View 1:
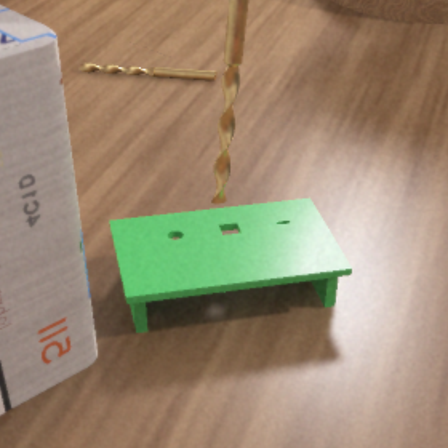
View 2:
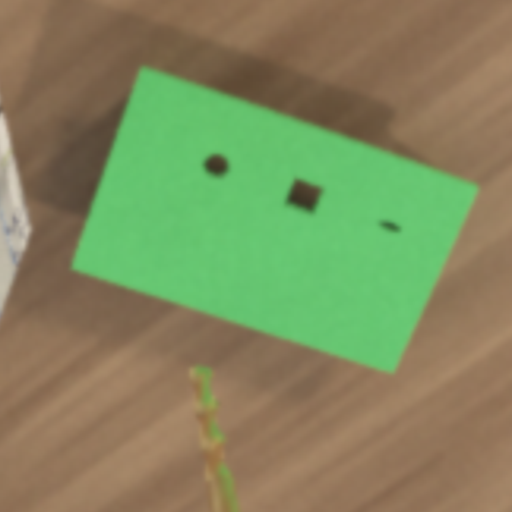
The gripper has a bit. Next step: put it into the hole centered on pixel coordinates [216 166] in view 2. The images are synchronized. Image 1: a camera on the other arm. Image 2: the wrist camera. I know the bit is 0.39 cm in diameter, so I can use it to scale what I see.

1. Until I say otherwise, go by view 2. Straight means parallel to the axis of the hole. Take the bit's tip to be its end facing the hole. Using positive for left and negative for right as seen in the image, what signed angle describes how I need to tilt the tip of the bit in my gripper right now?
-6°
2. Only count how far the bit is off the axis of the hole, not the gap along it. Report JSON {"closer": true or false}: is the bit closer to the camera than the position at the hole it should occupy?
{"closer": false}
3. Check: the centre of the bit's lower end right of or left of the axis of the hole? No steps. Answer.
Left
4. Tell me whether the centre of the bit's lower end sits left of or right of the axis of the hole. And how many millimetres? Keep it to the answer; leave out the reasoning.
1.1 mm left
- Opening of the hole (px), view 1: (175, 235)
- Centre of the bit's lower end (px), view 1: (218, 201)
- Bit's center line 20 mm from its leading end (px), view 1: (227, 118)
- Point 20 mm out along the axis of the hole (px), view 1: (172, 168)
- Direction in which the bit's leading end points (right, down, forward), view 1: [-0.09, 0.78, 0.62]
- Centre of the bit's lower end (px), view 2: (201, 371)
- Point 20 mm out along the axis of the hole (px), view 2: (214, 210)
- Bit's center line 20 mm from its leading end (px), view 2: (212, 439)
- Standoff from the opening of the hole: 23.3 mm
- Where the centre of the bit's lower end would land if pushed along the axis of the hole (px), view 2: (204, 307)
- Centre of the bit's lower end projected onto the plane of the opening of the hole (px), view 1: (218, 283)
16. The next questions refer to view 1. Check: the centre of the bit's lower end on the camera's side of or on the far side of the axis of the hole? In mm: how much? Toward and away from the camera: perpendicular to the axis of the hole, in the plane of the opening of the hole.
22.9 mm to the camera's side
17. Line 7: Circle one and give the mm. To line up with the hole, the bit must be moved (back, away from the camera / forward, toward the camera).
Back, away from the camera, 22.9 mm
